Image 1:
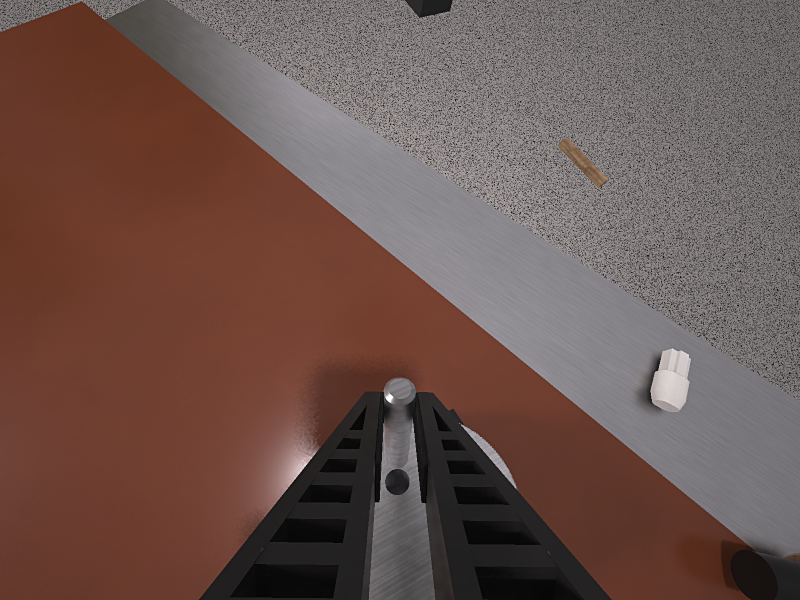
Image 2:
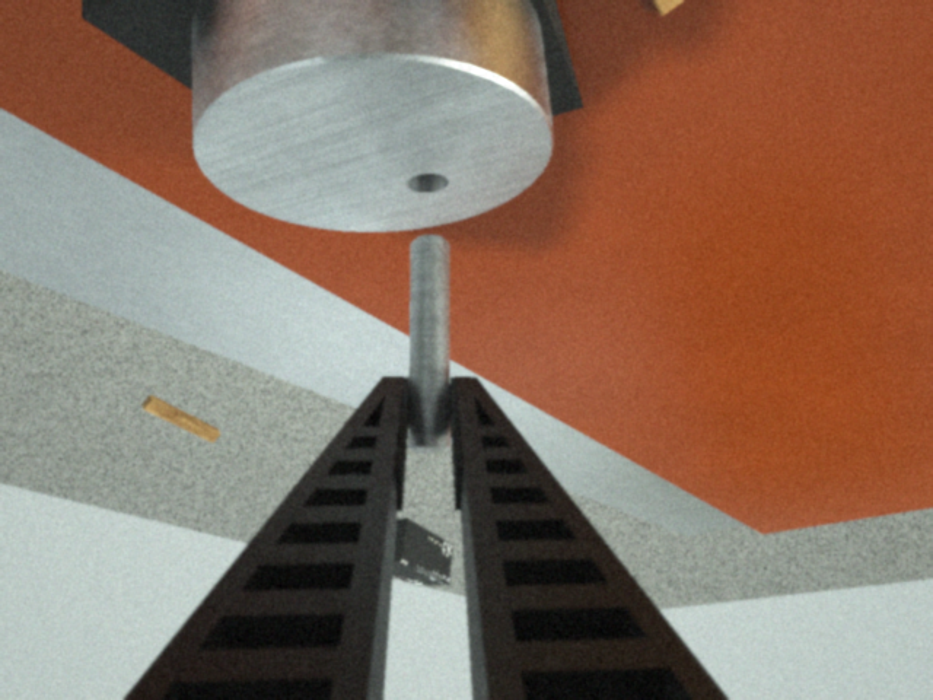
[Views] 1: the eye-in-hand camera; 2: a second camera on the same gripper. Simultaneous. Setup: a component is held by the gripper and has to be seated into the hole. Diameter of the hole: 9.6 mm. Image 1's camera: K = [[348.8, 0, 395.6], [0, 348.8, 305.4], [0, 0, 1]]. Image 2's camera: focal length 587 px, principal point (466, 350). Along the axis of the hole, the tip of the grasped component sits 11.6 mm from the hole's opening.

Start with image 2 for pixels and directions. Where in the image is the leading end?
(430, 239)
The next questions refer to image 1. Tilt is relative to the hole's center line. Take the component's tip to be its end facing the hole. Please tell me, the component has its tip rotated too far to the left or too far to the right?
Too far to the left.
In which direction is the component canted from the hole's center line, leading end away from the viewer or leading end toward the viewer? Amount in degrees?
1 deg away
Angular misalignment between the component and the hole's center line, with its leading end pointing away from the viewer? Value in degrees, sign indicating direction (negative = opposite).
1
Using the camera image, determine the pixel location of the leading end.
(396, 457)
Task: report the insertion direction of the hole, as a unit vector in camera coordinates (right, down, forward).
[0.06, 0.71, 0.70]
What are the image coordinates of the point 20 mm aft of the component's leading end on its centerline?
(397, 434)
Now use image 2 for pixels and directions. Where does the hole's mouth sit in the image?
(427, 183)
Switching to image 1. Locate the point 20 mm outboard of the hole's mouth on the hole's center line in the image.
(393, 461)
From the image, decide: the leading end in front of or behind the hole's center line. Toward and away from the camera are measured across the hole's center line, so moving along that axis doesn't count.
behind
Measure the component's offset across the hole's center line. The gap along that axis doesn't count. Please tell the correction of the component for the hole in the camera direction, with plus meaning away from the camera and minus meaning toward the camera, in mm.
-4.3 mm
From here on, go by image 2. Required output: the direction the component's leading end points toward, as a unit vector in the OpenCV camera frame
[-0.01, -0.98, 0.17]
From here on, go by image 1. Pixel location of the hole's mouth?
(397, 481)
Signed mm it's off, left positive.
-1.0 mm
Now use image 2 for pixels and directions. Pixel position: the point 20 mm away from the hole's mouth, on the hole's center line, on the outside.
(434, 269)
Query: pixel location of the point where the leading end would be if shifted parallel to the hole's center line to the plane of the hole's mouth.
(426, 192)
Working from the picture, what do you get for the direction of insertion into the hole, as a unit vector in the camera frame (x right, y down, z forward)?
[-0.09, -0.98, 0.16]
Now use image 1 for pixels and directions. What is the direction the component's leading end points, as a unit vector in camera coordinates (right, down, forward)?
[-0.02, 0.71, 0.71]
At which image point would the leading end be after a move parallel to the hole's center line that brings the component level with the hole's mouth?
(398, 469)
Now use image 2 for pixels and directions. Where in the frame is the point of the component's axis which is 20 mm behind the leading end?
(429, 325)
